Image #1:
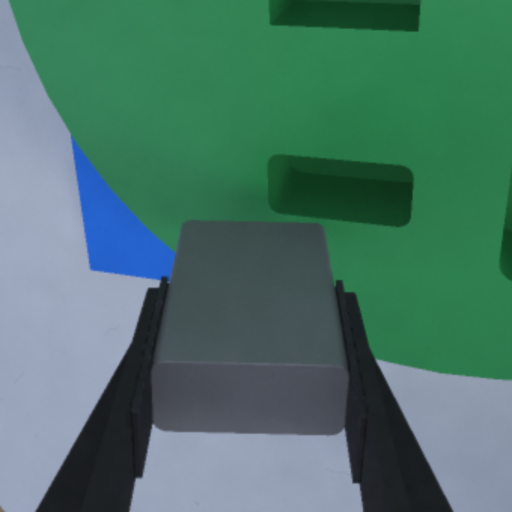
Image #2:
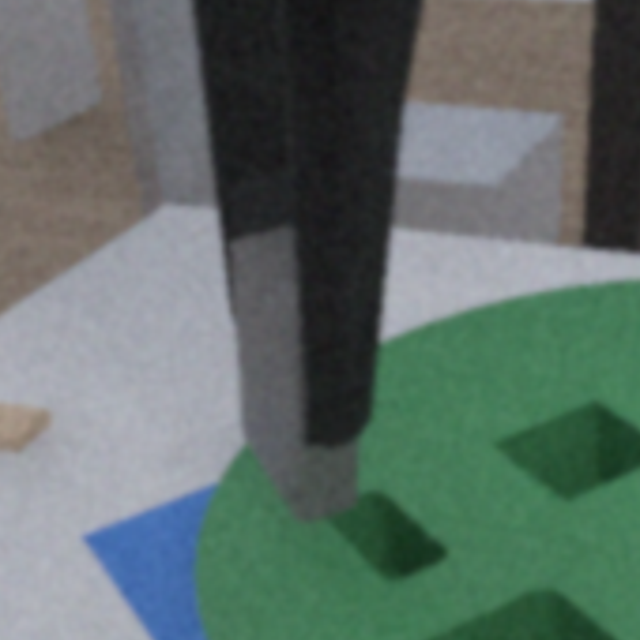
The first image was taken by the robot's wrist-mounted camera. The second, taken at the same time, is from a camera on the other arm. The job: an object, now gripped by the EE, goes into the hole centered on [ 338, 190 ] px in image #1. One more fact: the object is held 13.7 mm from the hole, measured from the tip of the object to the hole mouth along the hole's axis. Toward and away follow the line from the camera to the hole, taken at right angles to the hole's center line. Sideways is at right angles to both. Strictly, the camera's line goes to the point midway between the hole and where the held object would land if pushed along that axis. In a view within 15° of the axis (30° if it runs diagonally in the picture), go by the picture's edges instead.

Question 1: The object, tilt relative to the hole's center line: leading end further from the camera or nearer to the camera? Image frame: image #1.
Further
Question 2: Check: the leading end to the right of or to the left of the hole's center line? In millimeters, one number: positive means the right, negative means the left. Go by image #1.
-12.0
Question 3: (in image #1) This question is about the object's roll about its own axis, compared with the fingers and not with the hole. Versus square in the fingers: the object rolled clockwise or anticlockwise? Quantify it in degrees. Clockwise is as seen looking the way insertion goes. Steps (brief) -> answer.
Across its leading end, its midline runs from [180, 248] to [324, 251]
Square in the fingers, that would run from [180, 248] to [324, 251]
So it's rolled about 0°
Answer: 0 deg
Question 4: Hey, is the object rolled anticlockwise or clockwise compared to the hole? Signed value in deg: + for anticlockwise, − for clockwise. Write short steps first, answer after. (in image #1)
Across its leading end, its midline runs from [180, 248] to [324, 251]
Matched to the hole, that would run from [181, 250] to [324, 248]
So it's rolled about 2° clockwise
Answer: -2
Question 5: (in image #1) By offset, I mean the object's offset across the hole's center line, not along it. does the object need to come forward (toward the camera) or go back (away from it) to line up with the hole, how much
forward, 16.1 mm
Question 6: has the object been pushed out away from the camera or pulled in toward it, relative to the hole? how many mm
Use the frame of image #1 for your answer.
pushed out away from the camera, 16.1 mm
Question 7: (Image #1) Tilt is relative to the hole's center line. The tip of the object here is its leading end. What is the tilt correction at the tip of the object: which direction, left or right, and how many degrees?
Right, 13°
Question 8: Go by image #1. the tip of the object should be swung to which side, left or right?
right
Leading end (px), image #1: [252, 249]
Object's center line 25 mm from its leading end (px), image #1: [251, 311]
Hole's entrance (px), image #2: [384, 533]
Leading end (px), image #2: [298, 466]
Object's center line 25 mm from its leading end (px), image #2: [297, 382]
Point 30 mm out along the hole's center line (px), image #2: [365, 419]
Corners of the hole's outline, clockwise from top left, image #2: [318, 512], [378, 487], [453, 556], [390, 584]
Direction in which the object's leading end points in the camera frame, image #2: [-0.08, 0.63, 0.77]
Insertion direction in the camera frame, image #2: [0.10, 0.77, 0.62]
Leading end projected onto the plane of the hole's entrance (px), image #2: [309, 516]
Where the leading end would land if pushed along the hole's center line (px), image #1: [267, 221]
